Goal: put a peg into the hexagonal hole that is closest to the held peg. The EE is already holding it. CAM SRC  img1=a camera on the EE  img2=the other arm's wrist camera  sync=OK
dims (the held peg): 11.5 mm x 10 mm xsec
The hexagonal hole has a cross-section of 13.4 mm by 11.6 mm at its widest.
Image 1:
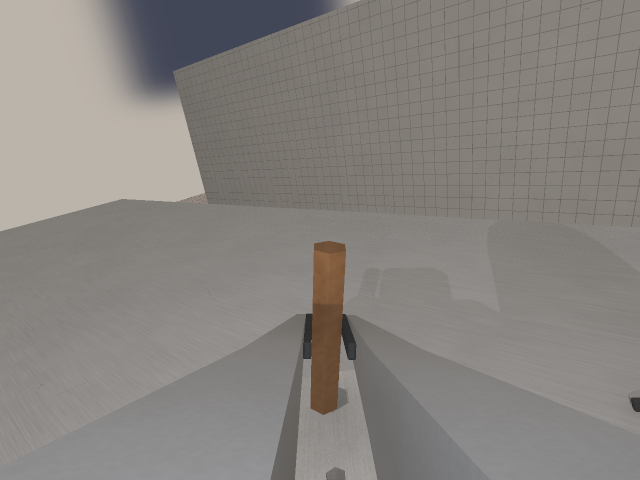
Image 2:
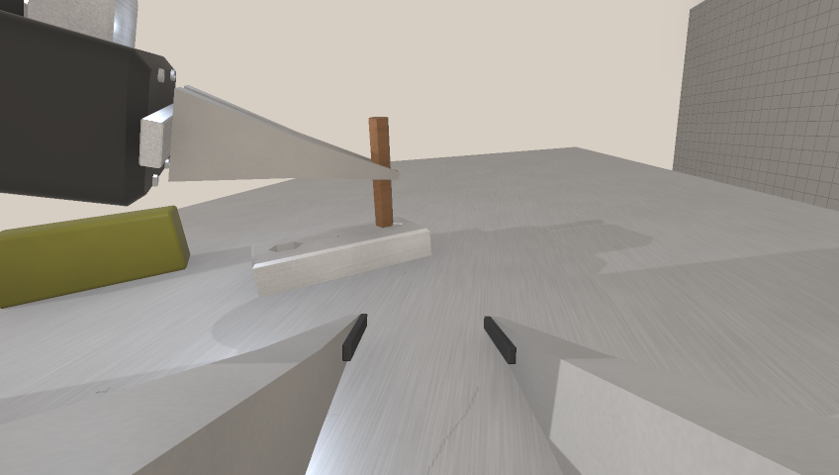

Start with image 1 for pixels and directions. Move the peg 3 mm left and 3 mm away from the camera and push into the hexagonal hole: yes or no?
No. That move goes the wrong way. Tilt the peg's top 10° left, pivoting on its tip. Shift the peg 3 mm right and 3 mm away from the camera. Then guide it straight in.
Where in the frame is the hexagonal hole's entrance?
(331,396)
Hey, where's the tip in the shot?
(323,402)
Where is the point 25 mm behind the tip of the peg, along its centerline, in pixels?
(325,347)
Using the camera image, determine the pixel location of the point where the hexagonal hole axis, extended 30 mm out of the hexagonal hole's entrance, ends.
(320,332)
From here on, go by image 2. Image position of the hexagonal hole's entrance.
(391,225)
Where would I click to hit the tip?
(384,224)
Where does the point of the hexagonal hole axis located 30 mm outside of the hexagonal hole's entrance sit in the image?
(385,177)
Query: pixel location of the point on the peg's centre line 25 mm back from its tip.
(382,185)
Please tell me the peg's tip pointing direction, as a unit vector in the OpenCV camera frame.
[0.01, 0.91, 0.42]
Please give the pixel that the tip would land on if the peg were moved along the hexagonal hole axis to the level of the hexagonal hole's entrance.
(384,225)
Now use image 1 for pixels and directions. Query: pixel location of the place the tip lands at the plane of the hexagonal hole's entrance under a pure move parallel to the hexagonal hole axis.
(323,404)
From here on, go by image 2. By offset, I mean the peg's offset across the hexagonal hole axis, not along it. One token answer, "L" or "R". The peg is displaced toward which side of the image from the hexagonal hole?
L
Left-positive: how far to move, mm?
-4 mm
